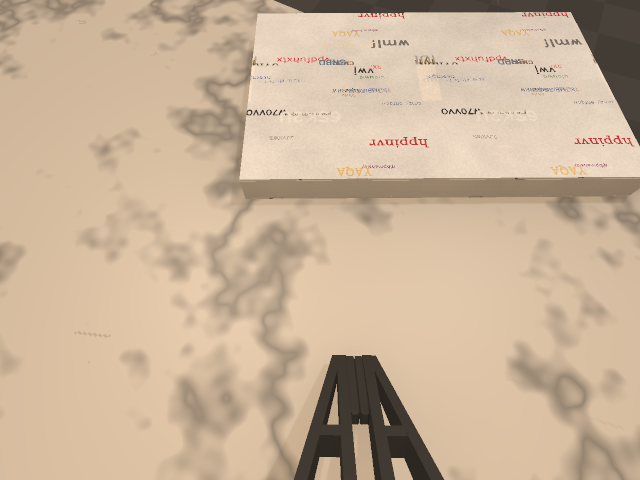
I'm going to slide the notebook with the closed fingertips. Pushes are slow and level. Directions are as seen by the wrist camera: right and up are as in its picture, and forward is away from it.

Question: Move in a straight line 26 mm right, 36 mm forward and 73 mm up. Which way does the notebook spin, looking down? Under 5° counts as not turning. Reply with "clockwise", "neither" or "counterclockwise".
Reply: neither
